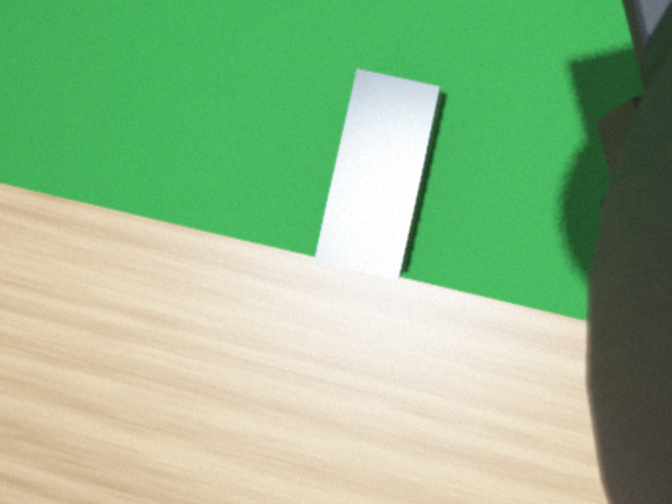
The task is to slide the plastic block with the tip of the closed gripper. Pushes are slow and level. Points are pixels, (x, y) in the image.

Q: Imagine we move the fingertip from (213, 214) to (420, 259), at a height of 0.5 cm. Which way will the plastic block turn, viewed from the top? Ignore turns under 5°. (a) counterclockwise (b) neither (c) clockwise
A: a

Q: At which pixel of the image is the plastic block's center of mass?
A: (381, 175)

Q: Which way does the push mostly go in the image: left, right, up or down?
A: right
